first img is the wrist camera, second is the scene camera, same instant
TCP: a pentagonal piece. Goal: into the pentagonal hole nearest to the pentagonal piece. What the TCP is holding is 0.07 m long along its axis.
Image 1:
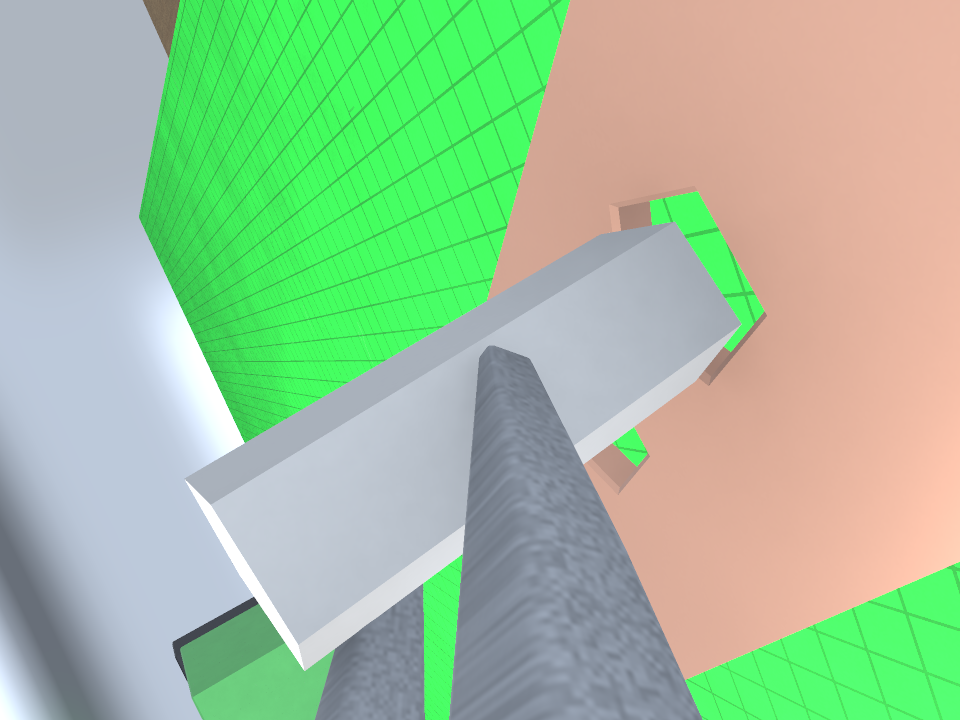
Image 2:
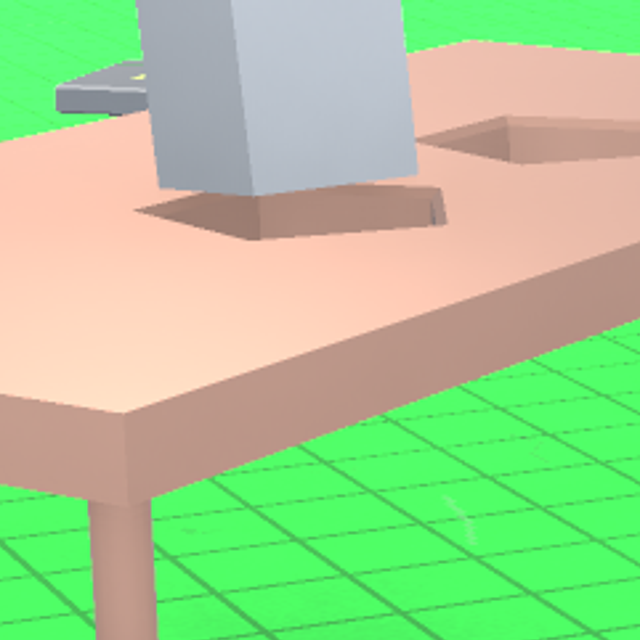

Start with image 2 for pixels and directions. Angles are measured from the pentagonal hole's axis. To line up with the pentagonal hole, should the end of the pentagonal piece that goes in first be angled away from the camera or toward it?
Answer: away
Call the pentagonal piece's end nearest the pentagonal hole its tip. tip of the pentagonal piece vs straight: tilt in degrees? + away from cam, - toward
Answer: -4°
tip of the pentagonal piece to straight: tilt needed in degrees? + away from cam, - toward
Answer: +4°
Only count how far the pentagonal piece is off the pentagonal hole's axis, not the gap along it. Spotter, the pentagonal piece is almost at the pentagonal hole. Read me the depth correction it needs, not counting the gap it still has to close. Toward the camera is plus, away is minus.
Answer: +1 mm
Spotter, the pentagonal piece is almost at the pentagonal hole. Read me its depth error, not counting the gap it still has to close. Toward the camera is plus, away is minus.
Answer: -1 mm
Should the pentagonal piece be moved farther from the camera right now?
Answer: No
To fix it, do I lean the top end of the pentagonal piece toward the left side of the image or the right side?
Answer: Right side
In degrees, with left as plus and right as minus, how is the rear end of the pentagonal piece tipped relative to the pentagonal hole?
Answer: +4°
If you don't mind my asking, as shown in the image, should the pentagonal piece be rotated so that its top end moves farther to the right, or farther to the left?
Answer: Its top end should move 4° farther to the right.
